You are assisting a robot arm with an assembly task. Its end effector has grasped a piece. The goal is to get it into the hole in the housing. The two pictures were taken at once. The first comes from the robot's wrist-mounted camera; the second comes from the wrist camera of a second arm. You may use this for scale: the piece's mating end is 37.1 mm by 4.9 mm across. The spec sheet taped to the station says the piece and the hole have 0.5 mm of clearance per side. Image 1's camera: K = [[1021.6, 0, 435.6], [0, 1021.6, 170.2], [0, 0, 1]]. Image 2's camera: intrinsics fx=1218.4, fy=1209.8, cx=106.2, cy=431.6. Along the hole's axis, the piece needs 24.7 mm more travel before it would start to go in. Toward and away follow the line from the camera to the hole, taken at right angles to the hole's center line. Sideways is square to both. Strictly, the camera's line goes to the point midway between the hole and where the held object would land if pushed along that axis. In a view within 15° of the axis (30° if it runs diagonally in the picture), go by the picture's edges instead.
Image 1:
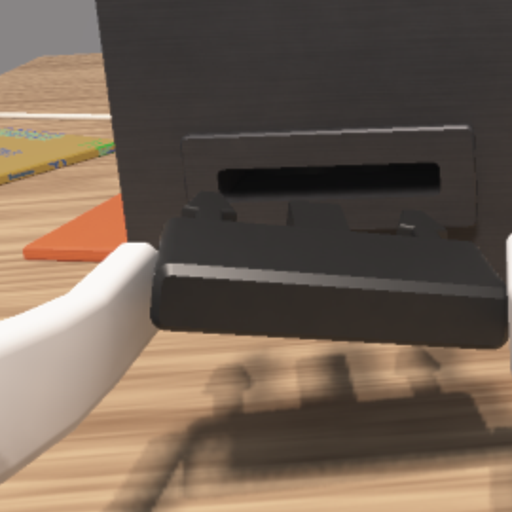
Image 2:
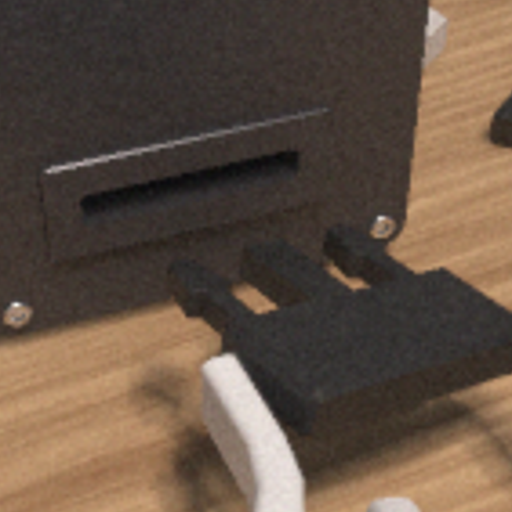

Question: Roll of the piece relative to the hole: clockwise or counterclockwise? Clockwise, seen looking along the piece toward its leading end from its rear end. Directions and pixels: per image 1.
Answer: clockwise

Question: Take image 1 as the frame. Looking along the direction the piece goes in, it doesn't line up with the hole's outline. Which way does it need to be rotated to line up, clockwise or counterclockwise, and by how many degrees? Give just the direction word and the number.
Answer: counterclockwise 11.6

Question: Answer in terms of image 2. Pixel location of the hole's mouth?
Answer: [191, 187]

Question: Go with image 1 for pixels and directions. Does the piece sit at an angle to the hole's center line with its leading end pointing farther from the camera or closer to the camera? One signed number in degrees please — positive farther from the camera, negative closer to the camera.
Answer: +7.9

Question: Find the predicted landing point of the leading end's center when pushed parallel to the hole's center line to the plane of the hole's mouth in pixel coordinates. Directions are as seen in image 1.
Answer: [337, 173]

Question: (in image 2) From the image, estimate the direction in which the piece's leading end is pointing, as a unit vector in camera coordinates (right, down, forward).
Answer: [-0.52, -0.55, 0.65]

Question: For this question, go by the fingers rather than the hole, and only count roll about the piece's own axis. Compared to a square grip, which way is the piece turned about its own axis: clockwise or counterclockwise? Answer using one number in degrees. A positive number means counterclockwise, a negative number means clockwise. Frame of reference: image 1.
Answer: -11.7

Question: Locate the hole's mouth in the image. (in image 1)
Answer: [328, 182]

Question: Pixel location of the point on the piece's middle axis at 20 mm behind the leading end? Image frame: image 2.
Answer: [345, 321]

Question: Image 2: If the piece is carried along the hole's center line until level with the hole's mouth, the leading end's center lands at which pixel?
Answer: [201, 176]

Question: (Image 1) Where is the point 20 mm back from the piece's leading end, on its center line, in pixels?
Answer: [325, 262]

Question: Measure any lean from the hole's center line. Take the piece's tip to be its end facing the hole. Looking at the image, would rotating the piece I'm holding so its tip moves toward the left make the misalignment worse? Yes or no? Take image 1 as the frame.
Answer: Yes

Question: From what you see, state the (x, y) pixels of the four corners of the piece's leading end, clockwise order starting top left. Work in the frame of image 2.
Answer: [169, 261], [345, 222], [339, 250], [164, 290]

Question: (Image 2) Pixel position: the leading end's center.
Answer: [258, 255]

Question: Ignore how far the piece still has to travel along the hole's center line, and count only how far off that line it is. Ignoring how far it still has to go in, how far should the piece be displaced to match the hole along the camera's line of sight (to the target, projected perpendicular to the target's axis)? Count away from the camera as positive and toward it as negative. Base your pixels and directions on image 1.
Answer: +2.2 mm

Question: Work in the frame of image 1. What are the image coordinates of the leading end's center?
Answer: [312, 216]

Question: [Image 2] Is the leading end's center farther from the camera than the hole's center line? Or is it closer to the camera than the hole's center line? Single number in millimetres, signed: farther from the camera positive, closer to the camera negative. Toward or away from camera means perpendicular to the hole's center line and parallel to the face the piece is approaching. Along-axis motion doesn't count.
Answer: -0.6
